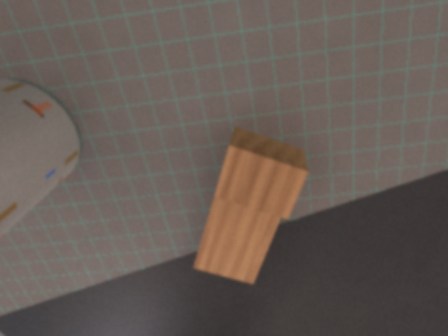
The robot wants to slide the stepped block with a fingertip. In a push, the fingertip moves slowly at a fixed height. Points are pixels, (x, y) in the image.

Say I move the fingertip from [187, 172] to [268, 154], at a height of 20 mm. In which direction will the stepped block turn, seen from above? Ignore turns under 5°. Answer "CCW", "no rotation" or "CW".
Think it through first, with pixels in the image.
In the image, it goes mostly right.
The center of mass is at [250, 201]. Projected to the push's height, it's at [249, 206].
The push's line passes above the center of mass.
Pushing right, above the center of mass, turns it clockwise.
Answer: CW
